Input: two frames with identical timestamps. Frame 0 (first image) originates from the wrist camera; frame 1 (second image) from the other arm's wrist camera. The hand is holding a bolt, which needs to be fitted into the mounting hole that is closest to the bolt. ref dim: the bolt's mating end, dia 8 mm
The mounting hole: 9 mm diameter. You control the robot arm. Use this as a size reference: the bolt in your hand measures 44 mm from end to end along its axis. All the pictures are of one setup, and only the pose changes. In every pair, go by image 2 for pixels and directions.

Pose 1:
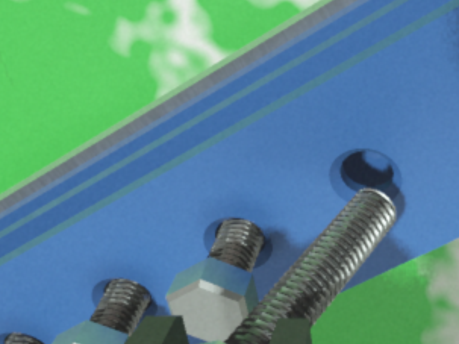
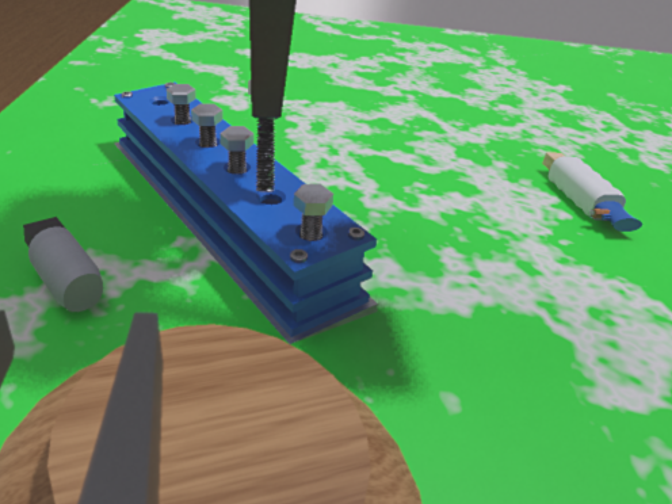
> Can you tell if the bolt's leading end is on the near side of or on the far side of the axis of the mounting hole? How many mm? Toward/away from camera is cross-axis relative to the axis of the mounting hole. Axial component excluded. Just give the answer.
Near side, 2.3 mm

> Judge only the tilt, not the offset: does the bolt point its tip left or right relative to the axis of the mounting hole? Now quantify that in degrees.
Right, 0.7°

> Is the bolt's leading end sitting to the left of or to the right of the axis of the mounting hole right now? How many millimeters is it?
Left, 2.5 mm
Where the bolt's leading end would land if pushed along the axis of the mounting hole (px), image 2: (265, 199)

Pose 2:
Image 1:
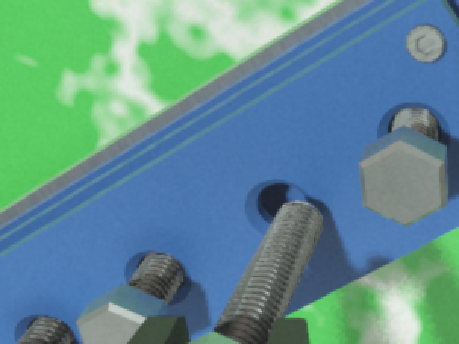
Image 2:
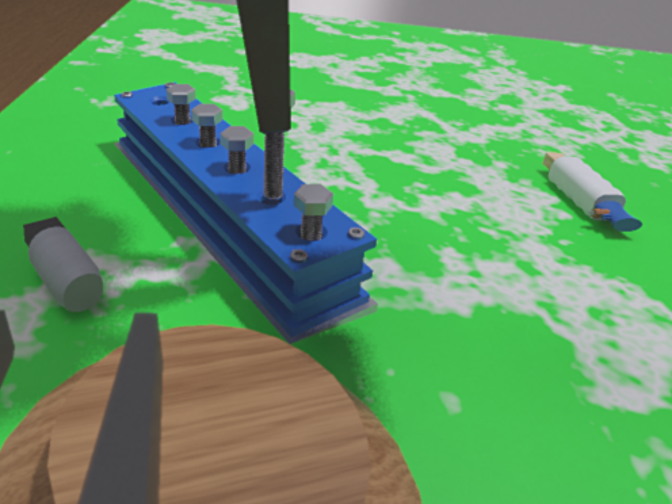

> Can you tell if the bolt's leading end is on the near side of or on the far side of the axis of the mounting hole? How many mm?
Near side, 4.5 mm

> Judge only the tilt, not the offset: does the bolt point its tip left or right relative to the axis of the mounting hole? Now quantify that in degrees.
0.0°

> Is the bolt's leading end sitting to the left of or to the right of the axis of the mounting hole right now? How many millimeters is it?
Right, 0.7 mm
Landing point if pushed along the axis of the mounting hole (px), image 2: (272, 202)

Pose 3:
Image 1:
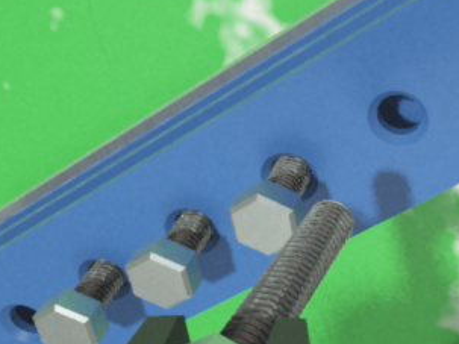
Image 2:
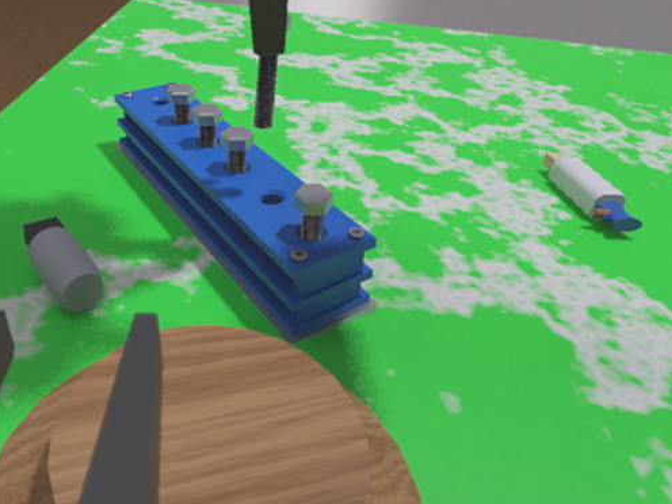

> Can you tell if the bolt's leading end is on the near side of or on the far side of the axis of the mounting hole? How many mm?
Far side, 6.2 mm

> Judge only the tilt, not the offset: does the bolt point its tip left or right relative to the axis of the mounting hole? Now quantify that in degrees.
Left, 3.5°

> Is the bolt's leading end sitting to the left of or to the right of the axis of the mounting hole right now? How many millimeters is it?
Left, 3.9 mm
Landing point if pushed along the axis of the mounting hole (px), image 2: (261, 188)

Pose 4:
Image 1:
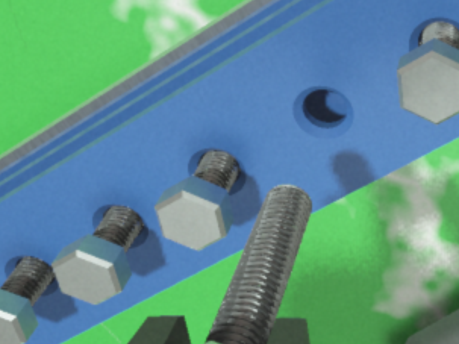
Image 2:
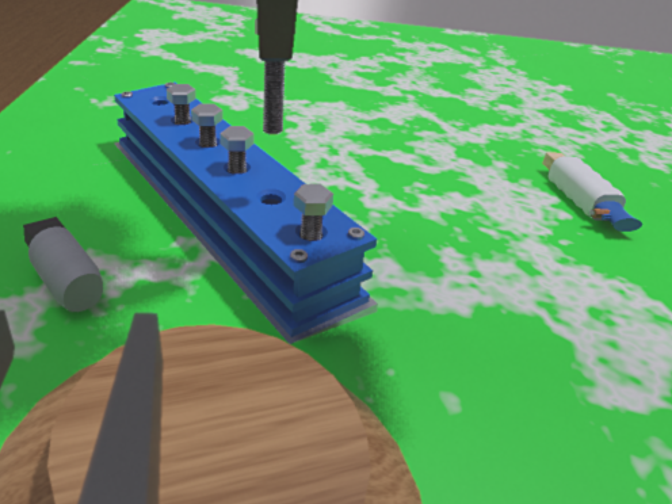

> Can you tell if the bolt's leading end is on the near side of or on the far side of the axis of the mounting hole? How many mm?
0.0 mm

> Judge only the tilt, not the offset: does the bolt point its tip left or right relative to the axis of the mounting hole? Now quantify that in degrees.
0.0°

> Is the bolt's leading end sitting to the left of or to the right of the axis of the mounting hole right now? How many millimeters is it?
0.0 mm
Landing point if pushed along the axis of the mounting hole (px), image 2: (271, 196)

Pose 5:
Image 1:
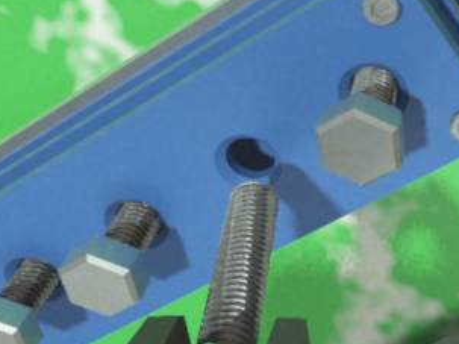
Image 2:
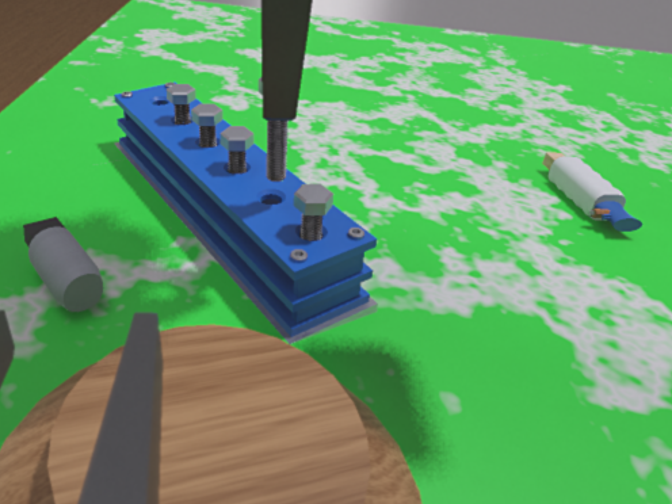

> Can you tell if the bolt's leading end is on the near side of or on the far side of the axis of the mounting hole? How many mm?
Near side, 4.7 mm

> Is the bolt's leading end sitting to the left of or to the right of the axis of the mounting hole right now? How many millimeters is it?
Right, 1.7 mm
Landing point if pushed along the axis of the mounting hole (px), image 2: (275, 203)

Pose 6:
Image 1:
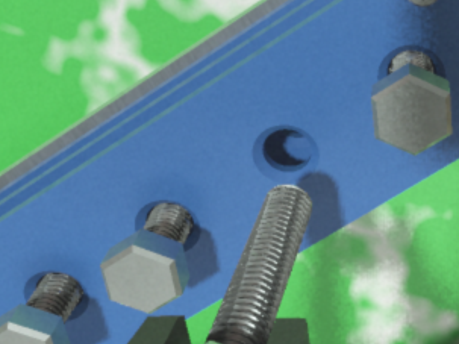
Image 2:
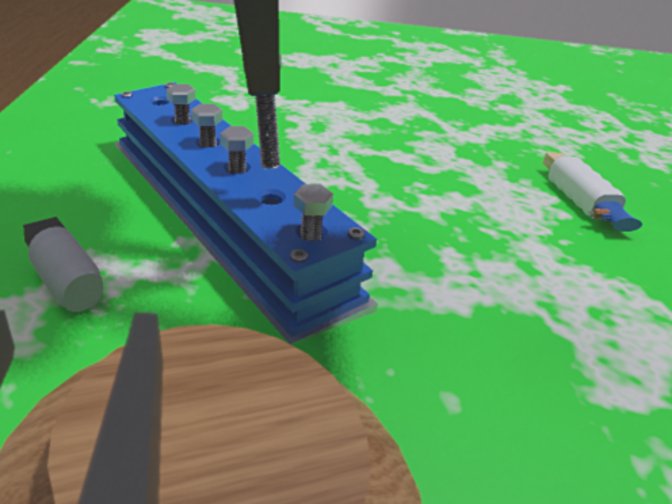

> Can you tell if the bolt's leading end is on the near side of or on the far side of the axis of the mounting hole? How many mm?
Near side, 2.8 mm

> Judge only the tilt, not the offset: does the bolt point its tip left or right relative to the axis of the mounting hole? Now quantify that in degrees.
Right, 5.5°

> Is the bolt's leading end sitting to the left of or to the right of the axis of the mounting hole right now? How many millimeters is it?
Left, 0.5 mm
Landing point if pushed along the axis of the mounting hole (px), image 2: (269, 200)
